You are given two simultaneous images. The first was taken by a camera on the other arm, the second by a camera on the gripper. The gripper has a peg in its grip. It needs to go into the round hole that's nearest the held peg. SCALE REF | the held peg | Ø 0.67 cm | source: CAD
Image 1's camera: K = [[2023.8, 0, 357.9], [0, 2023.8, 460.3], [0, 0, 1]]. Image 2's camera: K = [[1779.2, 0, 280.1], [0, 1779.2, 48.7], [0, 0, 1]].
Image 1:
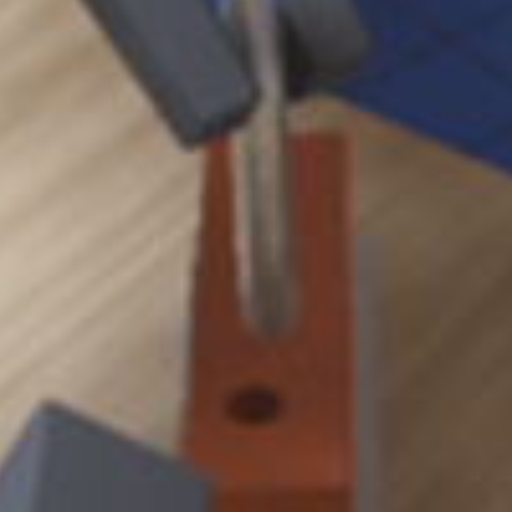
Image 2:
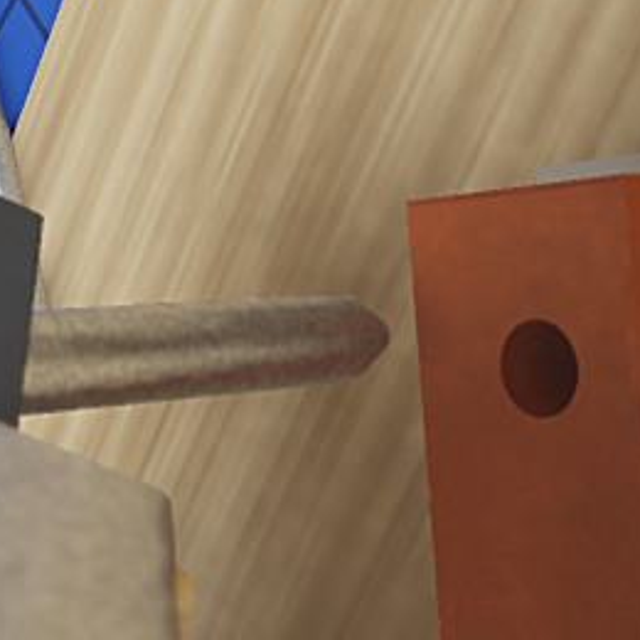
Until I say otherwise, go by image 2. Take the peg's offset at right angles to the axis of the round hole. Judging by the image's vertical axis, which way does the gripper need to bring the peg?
Down
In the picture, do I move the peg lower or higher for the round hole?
Move it lower in the picture.
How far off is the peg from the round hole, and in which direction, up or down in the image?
3.8 mm up
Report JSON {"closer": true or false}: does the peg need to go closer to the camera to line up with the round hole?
{"closer": true}
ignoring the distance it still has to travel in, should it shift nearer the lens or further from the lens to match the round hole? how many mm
nearer the lens, 2.8 mm
